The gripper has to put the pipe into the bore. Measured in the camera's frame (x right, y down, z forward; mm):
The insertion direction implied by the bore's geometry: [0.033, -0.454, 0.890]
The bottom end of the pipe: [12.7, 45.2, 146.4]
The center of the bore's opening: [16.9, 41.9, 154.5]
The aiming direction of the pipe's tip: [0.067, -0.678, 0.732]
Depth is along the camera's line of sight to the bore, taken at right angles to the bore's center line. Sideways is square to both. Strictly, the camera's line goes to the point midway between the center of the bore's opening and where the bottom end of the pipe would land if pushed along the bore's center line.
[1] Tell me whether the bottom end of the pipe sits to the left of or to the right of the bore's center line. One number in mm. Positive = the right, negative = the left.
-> -3.8
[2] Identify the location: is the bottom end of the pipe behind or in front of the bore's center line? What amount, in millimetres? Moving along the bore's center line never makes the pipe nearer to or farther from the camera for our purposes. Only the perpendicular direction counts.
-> 1.2 mm in front
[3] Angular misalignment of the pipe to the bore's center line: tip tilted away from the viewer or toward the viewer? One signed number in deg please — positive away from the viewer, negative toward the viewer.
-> -15
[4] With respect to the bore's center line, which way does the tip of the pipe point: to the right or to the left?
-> right
